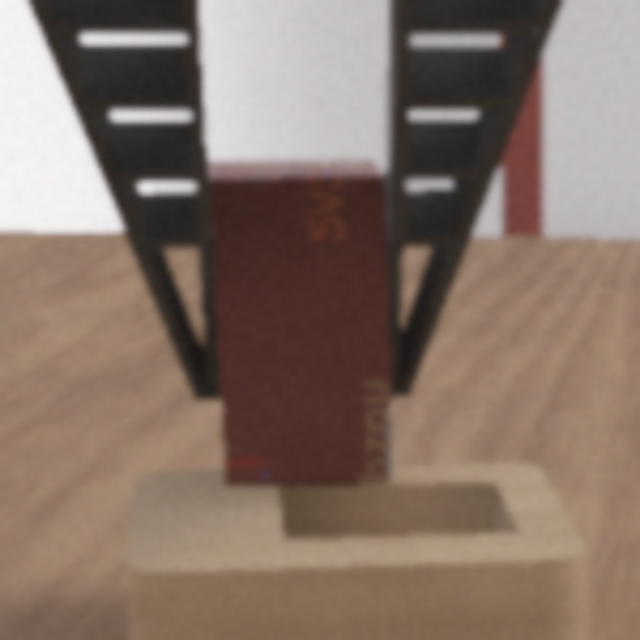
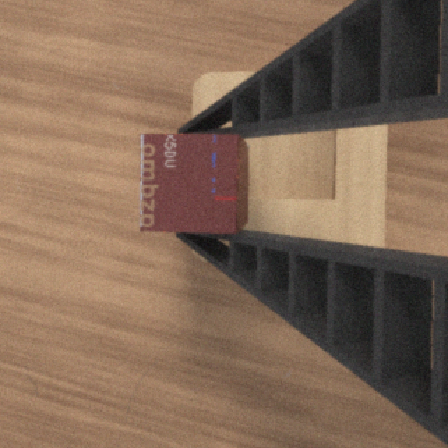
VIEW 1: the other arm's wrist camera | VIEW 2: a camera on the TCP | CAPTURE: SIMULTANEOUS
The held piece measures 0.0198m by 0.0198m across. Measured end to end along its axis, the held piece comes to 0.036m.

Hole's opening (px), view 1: (394, 509)
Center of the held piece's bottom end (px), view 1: (306, 467)
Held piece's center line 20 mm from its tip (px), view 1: (300, 303)
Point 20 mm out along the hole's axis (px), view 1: (390, 338)
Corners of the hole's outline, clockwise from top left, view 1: (277, 487), (495, 481), (520, 533), (284, 540)
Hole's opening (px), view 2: (283, 147)
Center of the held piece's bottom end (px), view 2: (210, 183)
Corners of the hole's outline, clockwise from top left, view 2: (233, 96), (337, 96), (335, 200), (231, 198)
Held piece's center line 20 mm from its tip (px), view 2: (199, 183)
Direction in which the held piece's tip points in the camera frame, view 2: [0.15, -0.03, 0.99]
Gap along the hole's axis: 1.2 mm
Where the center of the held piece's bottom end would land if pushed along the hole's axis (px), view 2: (211, 183)
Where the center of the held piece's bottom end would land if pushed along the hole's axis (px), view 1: (306, 476)
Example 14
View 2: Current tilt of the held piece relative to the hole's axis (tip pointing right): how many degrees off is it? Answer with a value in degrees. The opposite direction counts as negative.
0
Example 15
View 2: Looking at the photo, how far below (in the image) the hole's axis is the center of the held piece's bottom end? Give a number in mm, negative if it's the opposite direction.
9.2
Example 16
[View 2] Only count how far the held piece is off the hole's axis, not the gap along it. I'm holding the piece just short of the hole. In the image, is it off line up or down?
down
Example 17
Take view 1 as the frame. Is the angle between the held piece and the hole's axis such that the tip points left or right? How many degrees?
0 deg
